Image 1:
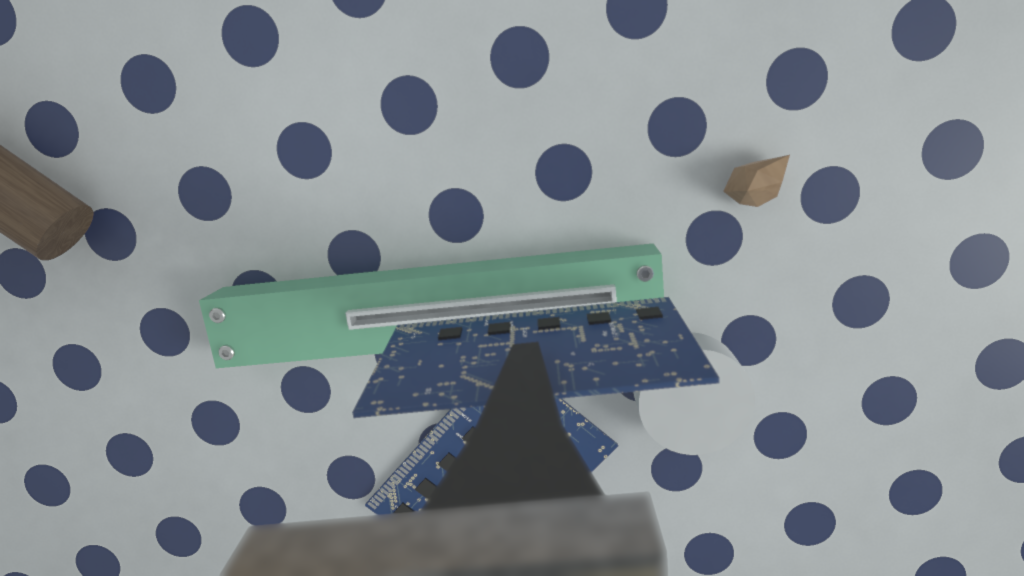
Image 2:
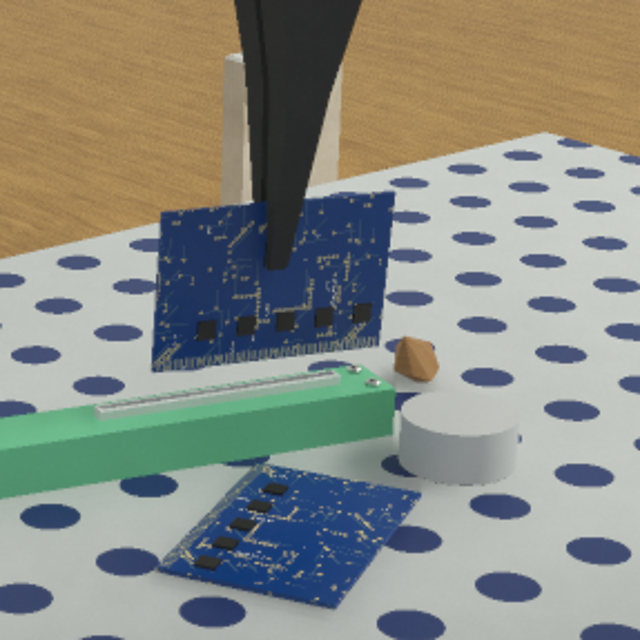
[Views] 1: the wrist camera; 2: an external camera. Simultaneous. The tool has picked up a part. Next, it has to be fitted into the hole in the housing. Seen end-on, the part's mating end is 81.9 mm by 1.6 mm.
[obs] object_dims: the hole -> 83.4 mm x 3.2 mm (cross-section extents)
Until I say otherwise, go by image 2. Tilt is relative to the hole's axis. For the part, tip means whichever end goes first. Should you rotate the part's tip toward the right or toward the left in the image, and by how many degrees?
Toward the right, 3°

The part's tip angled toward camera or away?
away

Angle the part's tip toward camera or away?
toward

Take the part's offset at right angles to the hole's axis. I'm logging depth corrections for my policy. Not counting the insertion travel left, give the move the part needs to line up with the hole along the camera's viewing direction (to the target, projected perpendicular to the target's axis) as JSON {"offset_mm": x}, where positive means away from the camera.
{"offset_mm": -7.1}

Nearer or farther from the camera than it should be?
farther

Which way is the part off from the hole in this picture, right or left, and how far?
Right, 15.3 mm

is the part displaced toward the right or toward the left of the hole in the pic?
toward the right
